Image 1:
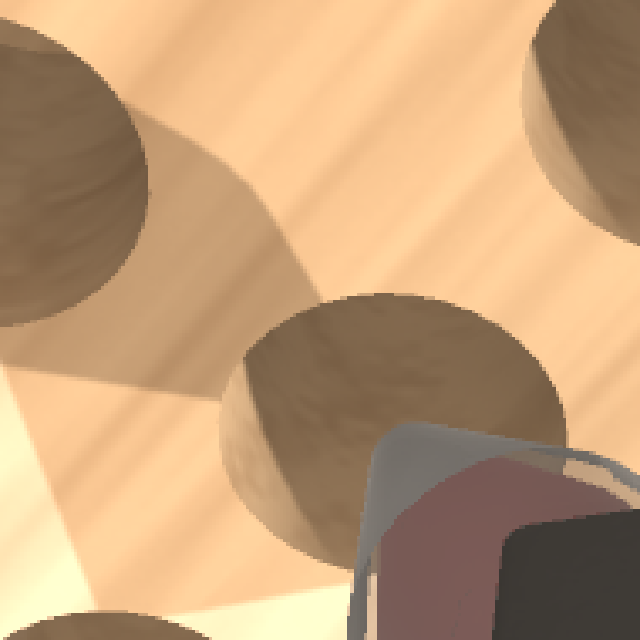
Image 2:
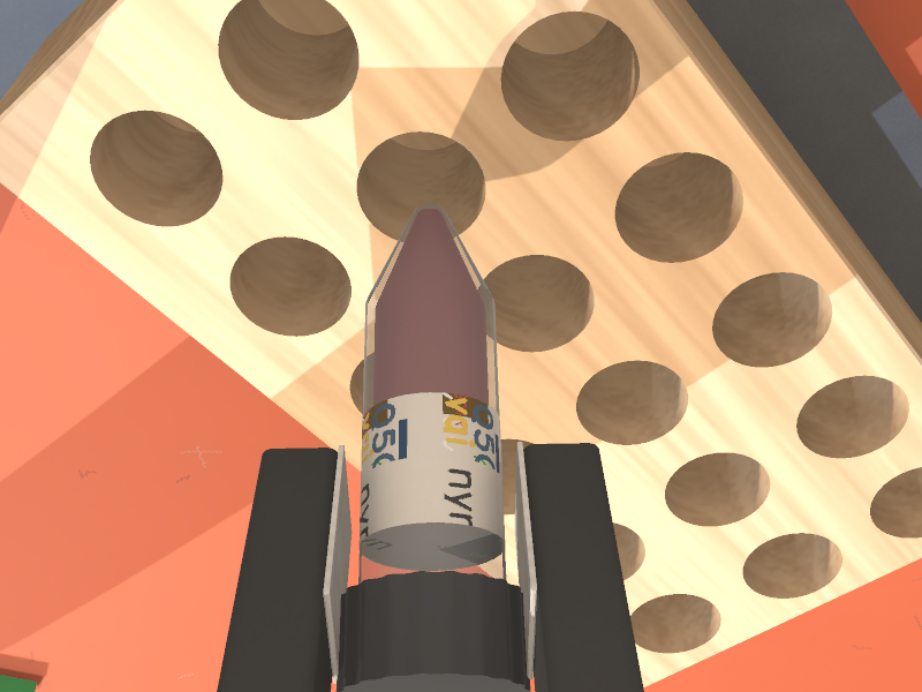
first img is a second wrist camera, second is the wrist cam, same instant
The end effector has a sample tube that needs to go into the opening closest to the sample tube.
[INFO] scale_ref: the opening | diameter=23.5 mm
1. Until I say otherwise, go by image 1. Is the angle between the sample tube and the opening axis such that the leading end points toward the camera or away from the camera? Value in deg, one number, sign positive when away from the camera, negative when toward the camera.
8
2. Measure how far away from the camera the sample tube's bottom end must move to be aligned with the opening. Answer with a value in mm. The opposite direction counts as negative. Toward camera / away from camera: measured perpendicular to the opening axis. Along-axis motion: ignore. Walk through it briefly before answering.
Image 1: leading end at (410, 459), opening at (393, 439)
Image 2: leading end at (429, 212), opening at (421, 190)
Let g be the gap along the axis, d the offset away from image 1's camera, and s the offset to the right in image 1
s ≈ 1.2 mm
In image 1 it looks 1.2 mm out along the axis: 0.58 g + 0.81 d = 1.2
In image 2 it looks 1.6 mm across the axis (right is positive): -0.97 d - 0.24 s = 1.6
Solving: g = 4.8 mm, d = -1.9 mm
Answer: 1.9
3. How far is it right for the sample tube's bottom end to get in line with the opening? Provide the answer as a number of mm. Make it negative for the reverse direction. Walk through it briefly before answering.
Leading end at (410, 459), opening at (393, 439)
Gap along the axis ≈ 4.9 mm
Pushed straight in, it lands at (413, 416)
Its miss has a component of 17.8 px right
Scale that way ≈ 14.92 px/mm
Offset = 17.8 / 14.92 = 1.2 mm
Answer: -1.2
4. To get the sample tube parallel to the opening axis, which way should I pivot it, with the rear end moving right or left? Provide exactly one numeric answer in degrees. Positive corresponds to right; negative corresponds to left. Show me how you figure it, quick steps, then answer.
Leading end at (410, 459)
10 mm back along its center line: (462, 530)
If it were straight, that would be at (403, 550)
The difference has a component of 57.5 px right
At about 15.78 px/mm, that's 57.5 / 15.78 = 3.6 mm
Its rear end leans asin(3.6 / 10) = 21° that way, so its leading end points left
Answer: -21
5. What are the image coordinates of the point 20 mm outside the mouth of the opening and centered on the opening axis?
(378, 623)
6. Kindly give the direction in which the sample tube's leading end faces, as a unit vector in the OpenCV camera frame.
[-0.44, -0.46, 0.77]
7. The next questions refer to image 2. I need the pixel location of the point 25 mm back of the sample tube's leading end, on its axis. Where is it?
(430, 333)
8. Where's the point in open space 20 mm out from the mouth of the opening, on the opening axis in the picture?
(418, 250)
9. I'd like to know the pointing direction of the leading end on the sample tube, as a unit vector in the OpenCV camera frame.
[-0.02, -0.87, 0.49]
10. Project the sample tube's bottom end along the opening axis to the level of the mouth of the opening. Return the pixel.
(429, 198)
